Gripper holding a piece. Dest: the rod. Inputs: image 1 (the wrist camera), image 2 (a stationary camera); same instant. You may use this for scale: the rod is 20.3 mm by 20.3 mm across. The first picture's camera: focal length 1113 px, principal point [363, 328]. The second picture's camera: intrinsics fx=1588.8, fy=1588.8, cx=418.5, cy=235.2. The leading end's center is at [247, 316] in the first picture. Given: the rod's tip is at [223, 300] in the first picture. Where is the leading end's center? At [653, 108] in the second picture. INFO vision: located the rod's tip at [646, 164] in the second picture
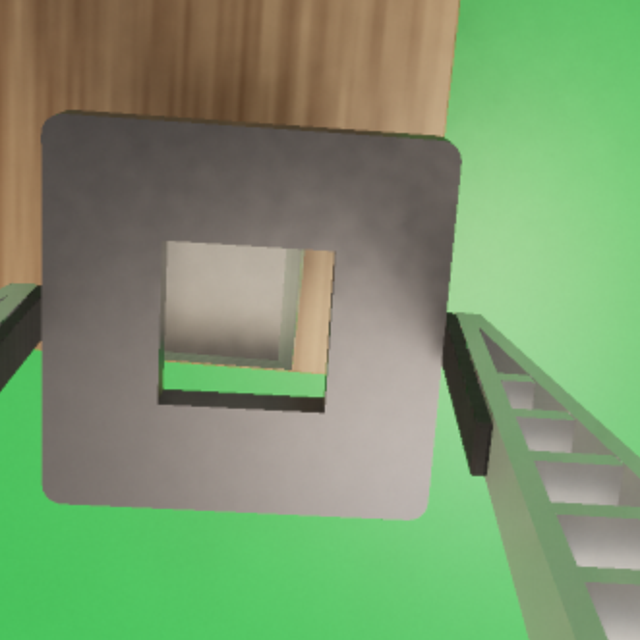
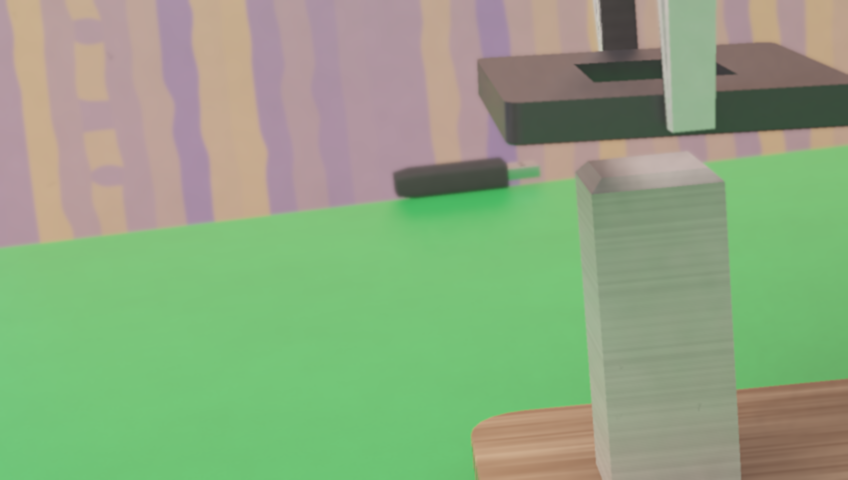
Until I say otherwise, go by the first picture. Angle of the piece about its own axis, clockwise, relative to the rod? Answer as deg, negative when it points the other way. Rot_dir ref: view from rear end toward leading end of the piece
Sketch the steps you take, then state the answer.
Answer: Across its leading end, its midline runs from [52, 304] to [438, 327]
Matched to the rod, that would run from [52, 301] to [438, 330]
So it's rolled about 1° anticlockwise
Answer: -1

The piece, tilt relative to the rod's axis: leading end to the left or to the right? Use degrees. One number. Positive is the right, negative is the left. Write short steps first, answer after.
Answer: Leading end at [247, 316]
10 mm back along its center line: [243, 338]
If it were straight, that would be at [241, 341]
The difference has a component of 1.4 px to the right
At about 8.29 px/mm, that's 1.4 / 8.29 = 0.2 mm
Its rear end leans asin(0.2 / 10) = 1° that way, so its leading end points to the left
Answer: -1

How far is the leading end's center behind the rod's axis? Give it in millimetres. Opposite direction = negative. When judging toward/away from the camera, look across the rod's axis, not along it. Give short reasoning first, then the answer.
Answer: The first picture: leading end at [247, 316], rod at [223, 300]
The second picture: leading end at [653, 108], rod at [646, 164]
Let g be the gap along the axis, d the offset away from the first picture's camera, and s the offset to the right in the first picture
s ≈ 3.7 mm
In the first picture it looks 0.9 mm out along the axis: 0.3 g + 0.95 d - 0.04 s = 0.9
In the second picture it looks 8.4 mm out along the axis: 0.98 g + 0.01 d - 0.18 s = 8.4
Solving: g = 9.3 mm, d = -1.8 mm
Answer: -1.8

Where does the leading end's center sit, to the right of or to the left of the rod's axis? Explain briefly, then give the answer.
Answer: Leading end at [247, 316], rod at [223, 300]
Gap along the axis ≈ 9.2 mm
Pushed straight on, it lands at [252, 296]
Its miss has a component of 27.3 px to the right
Scale that way ≈ 7.31 px/mm
Offset = 27.3 / 7.31 = 3.7 mm
Answer: Right

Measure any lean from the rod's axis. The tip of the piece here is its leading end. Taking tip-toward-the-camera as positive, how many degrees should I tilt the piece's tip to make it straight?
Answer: 3 degrees

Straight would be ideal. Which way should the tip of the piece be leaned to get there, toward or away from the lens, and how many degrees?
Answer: Toward the lens, 3°
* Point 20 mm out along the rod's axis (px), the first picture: [206, 348]
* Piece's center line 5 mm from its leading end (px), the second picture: [652, 76]
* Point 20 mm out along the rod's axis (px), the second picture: [637, 36]
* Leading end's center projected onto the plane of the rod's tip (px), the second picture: [656, 167]

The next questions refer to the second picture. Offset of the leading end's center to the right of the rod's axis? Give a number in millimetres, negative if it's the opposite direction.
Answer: +1.6

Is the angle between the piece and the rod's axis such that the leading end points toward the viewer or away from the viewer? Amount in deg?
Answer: Away, 1 degree

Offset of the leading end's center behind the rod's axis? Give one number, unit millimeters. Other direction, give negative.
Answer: -3.8
